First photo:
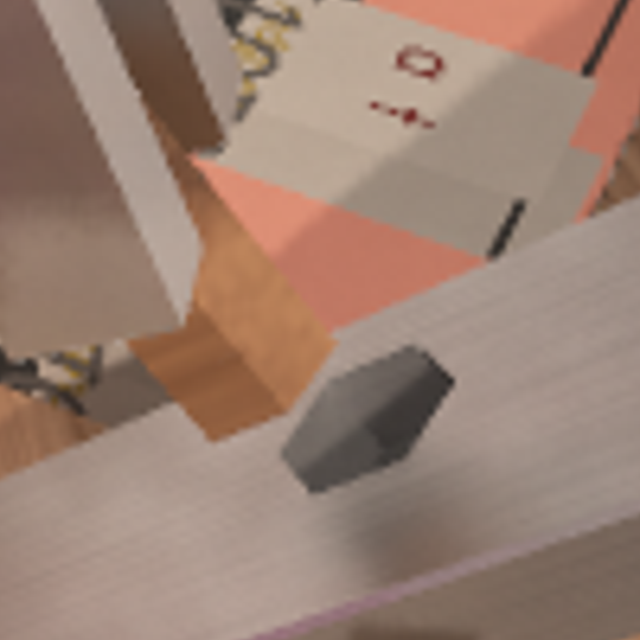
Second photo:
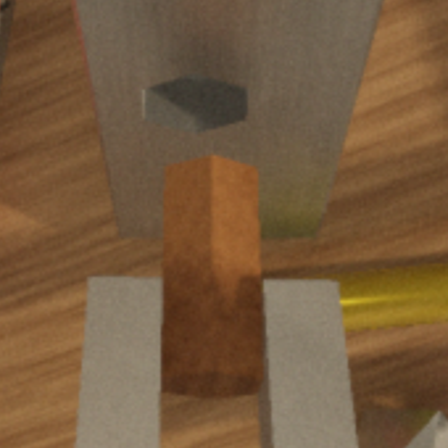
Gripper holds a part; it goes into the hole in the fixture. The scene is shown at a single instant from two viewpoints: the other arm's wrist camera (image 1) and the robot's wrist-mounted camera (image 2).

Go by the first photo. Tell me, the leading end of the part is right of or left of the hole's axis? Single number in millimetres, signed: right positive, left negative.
-4.3

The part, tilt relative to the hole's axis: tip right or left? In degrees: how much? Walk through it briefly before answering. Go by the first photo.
Tip at (260, 376)
10 mm back along its center line: (192, 293)
If it were straight, that would be at (192, 293)
The difference has a component of 0.0 px left
At about 12.86 px/mm, that's 0.0 / 12.86 = 0.0 mm
Its back end leans asin(0.0 / 10) = 0° that way
=> 0°
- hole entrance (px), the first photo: (364, 418)
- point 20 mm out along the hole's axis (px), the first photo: (232, 254)
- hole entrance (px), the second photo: (195, 105)
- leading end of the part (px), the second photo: (209, 178)
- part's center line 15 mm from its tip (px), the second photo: (210, 280)
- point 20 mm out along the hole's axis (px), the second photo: (194, 237)
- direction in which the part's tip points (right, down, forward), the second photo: [0.03, -0.90, 0.43]
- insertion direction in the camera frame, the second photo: [0.03, -0.90, 0.43]
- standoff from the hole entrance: 9.5 mm
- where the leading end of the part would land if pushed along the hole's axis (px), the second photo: (209, 118)
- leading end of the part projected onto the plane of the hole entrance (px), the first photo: (322, 451)

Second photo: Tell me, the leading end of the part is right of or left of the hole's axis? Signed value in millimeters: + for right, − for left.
2.0
